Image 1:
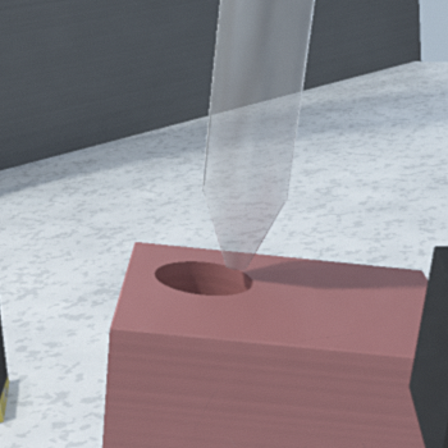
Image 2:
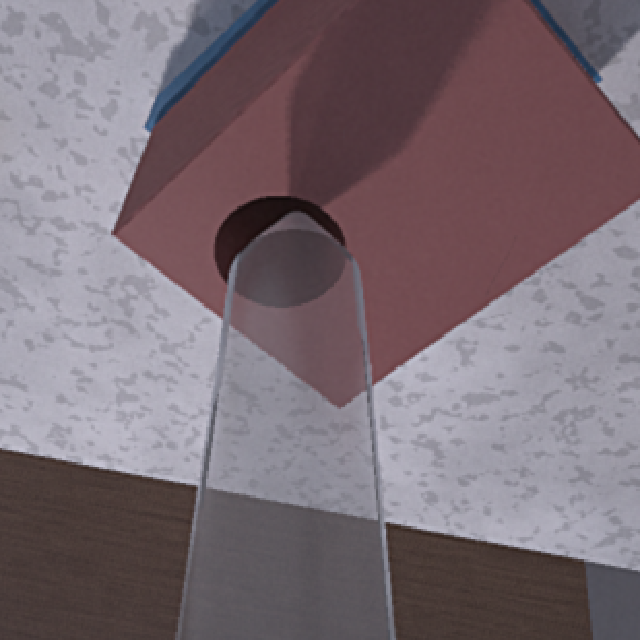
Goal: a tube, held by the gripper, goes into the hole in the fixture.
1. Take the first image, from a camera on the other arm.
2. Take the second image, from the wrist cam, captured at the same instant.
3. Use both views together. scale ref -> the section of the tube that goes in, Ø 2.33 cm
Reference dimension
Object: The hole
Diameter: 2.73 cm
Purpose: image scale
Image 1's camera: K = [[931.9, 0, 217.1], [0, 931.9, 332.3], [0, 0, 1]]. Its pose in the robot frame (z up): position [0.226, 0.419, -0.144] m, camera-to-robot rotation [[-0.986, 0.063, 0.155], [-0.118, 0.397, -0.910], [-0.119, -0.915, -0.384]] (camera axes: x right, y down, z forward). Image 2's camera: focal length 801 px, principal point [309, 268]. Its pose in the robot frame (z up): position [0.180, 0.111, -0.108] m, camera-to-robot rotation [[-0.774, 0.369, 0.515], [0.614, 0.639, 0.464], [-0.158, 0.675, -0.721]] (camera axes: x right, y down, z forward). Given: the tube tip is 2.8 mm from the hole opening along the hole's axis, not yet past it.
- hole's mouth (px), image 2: [280, 254]
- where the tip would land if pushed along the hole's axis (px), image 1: [235, 276]

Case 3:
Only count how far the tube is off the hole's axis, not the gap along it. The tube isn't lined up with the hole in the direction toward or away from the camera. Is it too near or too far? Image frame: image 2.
Too near
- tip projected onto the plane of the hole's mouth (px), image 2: [297, 217]
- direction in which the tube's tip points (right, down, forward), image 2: [0.00, -0.56, 0.83]
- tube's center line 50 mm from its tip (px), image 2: [292, 403]
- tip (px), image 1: [236, 266]
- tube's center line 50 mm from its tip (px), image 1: [257, 82]
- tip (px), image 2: [296, 224]
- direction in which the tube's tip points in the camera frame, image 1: [-0.10, 0.92, 0.39]
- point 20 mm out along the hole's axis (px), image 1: [211, 207]

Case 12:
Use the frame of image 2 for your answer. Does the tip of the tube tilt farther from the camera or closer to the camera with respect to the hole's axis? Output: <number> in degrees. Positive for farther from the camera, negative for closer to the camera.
0
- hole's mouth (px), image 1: [204, 277]

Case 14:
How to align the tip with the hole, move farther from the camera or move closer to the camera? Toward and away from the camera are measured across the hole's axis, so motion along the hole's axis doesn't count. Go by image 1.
closer

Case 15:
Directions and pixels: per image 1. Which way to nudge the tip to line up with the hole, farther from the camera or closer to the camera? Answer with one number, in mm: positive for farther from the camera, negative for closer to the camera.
-4
